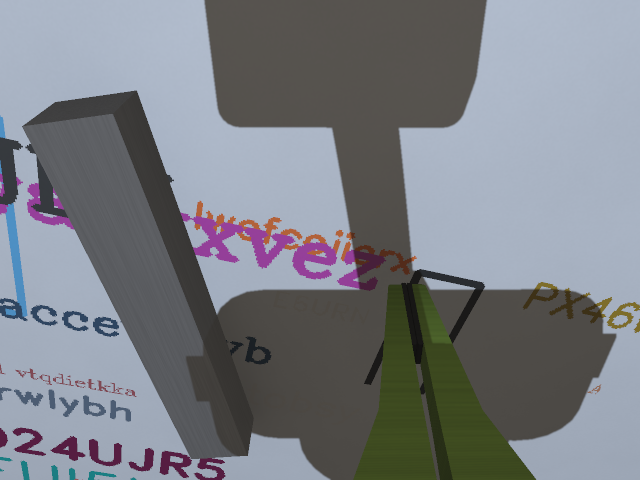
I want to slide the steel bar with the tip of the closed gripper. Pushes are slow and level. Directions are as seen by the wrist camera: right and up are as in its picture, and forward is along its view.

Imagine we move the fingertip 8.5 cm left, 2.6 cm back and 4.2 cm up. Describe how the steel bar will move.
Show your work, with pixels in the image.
The push goes from (405, 292) to (61, 126).
In the image, it goes mostly left.
The center of mass is at (169, 312). Projected to the push's height, it's at (167, 317).
The push's line passes above the center of mass.
Pushing left, above the center of mass, turns it counterclockwise.
Answer: It slides, and turns counterclockwise by about 15° (seen from above).
